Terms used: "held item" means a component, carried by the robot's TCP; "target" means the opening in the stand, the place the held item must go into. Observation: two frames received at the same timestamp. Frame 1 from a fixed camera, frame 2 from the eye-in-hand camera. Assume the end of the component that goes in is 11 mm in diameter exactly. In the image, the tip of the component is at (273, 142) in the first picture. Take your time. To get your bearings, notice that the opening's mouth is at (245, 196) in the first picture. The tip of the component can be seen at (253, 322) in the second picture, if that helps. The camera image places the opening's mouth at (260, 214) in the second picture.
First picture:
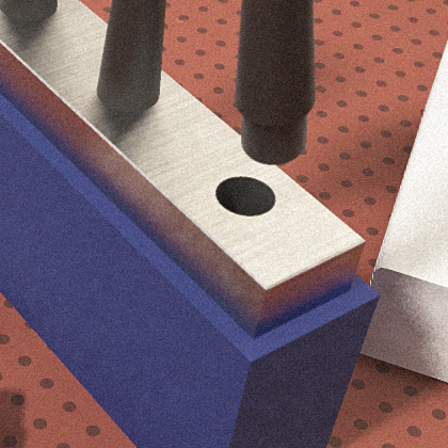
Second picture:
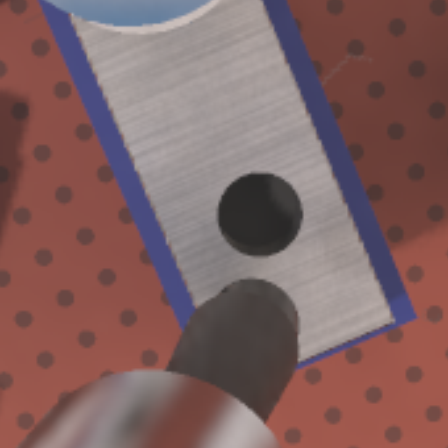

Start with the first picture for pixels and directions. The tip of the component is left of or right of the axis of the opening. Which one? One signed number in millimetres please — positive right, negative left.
2.8
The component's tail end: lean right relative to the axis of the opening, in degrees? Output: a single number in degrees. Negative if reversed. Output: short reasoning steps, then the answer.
Tip at (273, 142)
20 mm back along its center line: (275, 55)
If it were straight, that would be at (296, 45)
The difference has a component of 17.6 px left
At about 6.35 px/mm, that's 17.6 / 6.35 = 2.8 mm
Its tail end leans asin(2.8 / 20) = 8° that way, so its tip points right
=> -8
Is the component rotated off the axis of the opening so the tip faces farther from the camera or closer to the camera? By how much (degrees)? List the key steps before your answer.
If it were straight, the component would be seen about 52° from end-on
It's seen about 43° from end-on
Its tail end leans 52 - 43 = 9° closer to the camera, so its tip points farther from the camera
=> Farther, 9 degrees
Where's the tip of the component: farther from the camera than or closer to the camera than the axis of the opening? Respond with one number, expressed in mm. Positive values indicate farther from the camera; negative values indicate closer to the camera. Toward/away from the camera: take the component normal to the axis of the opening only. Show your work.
Tip at (273, 142), opening at (245, 196)
Gap along the axis ≈ 21.6 mm
Pushed straight in, it lands at (252, 234)
Its miss has a component of 36.0 px closer to the camera
Scale that way ≈ 3.53 px/mm
Offset = 36.0 / 3.53 = 10.2 mm
=> -10.2
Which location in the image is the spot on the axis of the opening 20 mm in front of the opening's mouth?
(264, 112)
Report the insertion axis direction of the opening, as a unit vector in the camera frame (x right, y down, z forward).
[-0.02, 0.68, 0.73]
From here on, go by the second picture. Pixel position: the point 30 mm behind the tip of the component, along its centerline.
(210, 406)
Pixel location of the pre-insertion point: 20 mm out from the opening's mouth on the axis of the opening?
(269, 233)
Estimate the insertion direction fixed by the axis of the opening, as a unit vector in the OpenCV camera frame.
[-0.07, -0.09, 0.99]
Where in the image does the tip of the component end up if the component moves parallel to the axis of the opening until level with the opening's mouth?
(245, 291)
